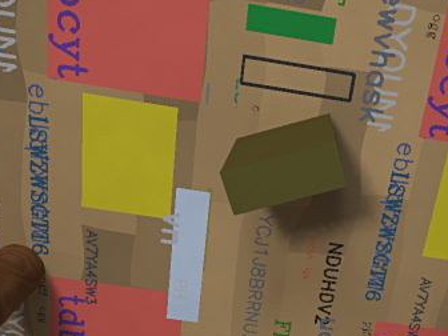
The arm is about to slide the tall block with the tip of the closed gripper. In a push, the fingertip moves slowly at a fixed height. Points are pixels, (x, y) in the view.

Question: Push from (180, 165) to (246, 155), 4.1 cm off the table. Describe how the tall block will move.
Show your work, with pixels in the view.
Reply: In the view, it goes mostly right.
The center of mass is at (286, 159). Projected to the push's height, it's at (285, 165).
The push's line passes above the center of mass.
Pushing right, above the center of mass, turns it clockwise.
Answer: It slides, and turns clockwise by about 15° (seen from above).
